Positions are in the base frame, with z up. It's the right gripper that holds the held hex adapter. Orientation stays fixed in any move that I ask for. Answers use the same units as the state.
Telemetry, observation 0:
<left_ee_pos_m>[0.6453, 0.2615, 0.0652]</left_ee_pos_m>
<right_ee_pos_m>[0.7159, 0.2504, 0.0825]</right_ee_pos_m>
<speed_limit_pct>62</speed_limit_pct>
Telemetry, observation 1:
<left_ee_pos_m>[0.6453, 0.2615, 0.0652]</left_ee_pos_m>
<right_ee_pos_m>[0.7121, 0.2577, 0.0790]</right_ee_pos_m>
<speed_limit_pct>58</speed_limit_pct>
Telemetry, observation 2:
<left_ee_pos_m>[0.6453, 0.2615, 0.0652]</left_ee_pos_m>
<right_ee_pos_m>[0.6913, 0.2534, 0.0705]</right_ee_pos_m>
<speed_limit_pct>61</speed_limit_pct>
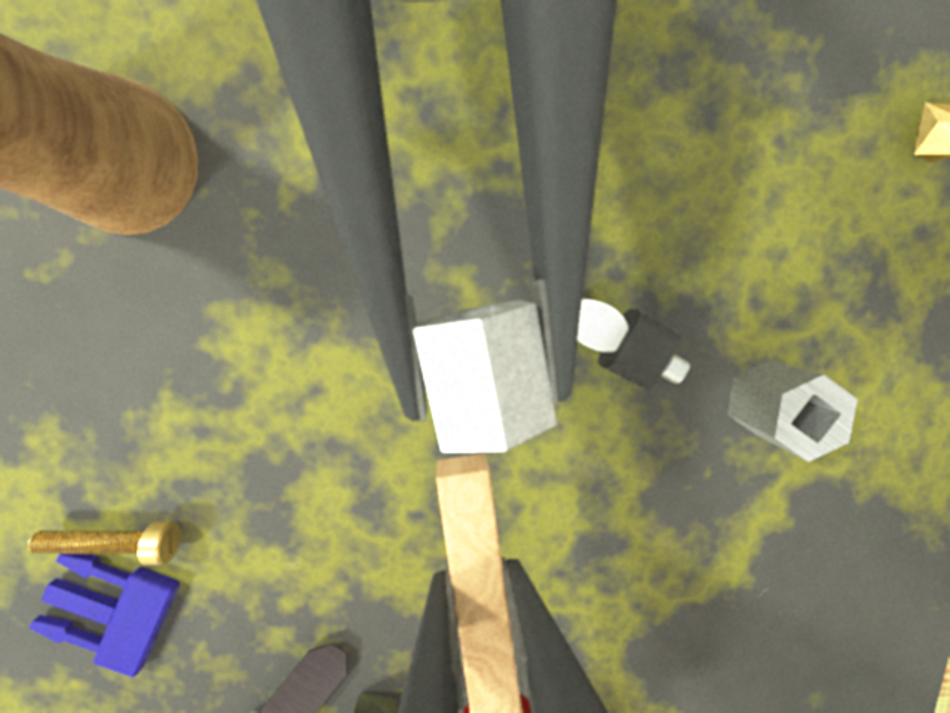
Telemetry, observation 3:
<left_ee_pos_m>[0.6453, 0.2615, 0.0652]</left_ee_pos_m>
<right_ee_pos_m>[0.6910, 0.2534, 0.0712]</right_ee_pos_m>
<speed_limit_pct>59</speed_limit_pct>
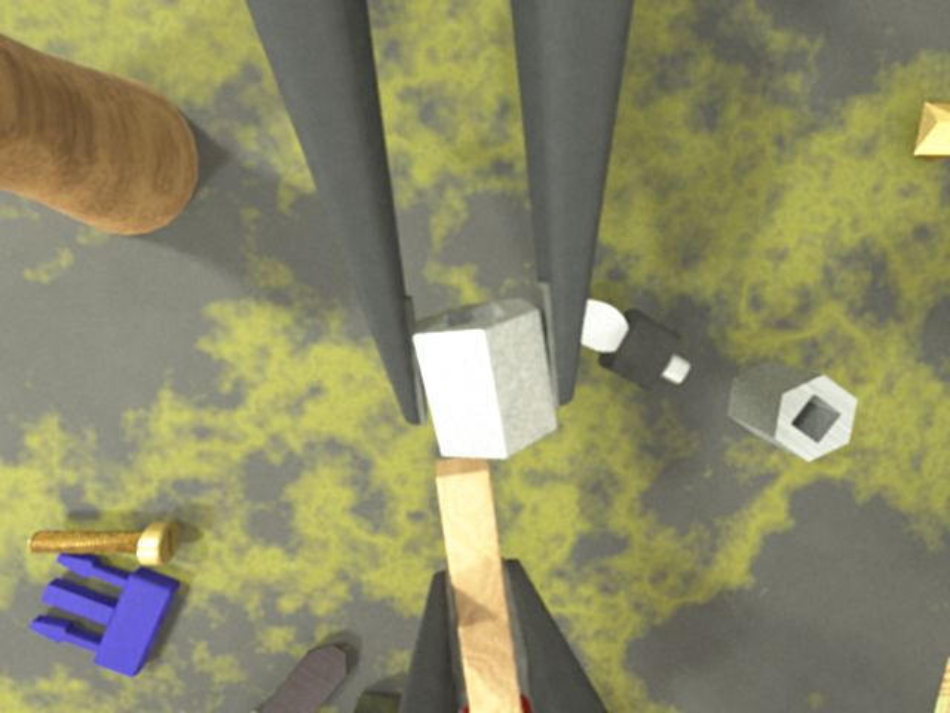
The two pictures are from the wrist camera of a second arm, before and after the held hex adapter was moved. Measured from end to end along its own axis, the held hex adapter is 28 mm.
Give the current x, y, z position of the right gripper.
[0.6910, 0.2534, 0.0712]
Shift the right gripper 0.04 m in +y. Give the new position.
[0.6910, 0.2934, 0.0712]
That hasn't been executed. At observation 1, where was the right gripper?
[0.7121, 0.2577, 0.0790]
